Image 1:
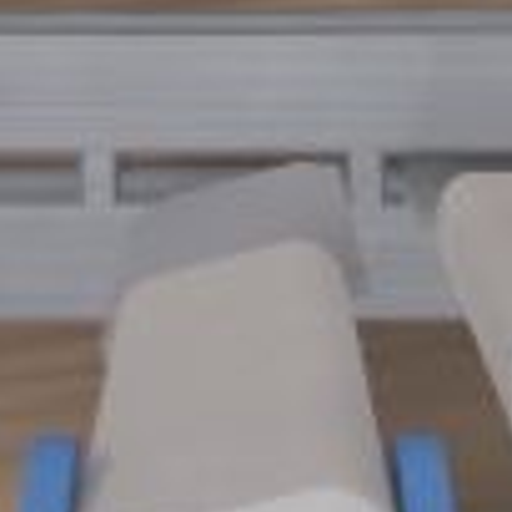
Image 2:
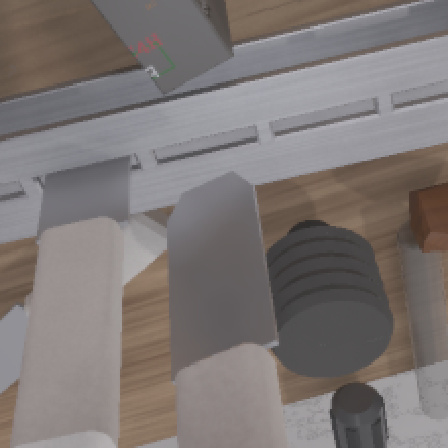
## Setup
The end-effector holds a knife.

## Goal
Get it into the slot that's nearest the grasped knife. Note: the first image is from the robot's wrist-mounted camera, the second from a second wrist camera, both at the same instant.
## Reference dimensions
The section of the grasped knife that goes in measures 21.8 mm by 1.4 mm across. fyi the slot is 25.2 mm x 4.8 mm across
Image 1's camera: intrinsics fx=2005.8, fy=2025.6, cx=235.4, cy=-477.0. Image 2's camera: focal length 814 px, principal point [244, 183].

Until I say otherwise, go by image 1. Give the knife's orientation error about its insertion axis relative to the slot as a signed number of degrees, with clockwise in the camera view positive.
-14°

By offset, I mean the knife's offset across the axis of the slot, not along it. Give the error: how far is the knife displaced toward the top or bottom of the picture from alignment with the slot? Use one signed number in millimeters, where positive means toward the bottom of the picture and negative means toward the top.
-1.9 mm
